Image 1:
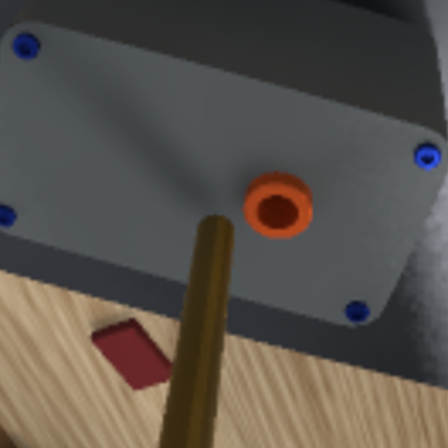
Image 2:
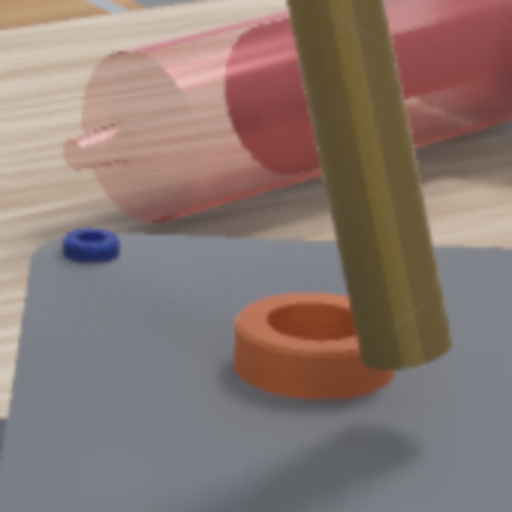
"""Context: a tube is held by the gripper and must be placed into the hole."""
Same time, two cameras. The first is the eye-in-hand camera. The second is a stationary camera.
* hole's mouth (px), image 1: (277, 212)
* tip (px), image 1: (215, 231)
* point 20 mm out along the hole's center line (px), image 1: (268, 279)
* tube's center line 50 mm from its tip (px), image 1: (196, 369)
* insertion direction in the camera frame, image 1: [0.19, -0.59, 0.79]
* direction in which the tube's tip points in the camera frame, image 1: [0.12, -0.39, 0.91]
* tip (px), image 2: (406, 350)
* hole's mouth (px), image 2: (316, 321)
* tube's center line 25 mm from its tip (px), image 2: (348, 66)
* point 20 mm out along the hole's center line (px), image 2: (327, 99)
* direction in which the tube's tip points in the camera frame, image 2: [0.21, 0.92, 0.32]
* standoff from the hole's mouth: 2.2 mm
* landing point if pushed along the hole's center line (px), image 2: (405, 374)
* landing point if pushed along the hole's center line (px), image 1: (217, 225)

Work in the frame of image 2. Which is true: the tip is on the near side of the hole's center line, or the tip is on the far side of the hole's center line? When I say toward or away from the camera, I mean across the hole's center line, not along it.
near side

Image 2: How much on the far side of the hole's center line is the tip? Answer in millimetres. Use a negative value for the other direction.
-10.4

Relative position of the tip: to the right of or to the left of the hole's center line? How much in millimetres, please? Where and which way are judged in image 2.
right, 7.7 mm

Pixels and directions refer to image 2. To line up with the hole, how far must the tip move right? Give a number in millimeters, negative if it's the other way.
-7.7

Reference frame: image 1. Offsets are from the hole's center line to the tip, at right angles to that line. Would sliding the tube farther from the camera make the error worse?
Yes

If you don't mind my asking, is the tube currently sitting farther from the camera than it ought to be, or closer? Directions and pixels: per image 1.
farther

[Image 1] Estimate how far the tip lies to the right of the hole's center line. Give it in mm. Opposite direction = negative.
-11.5
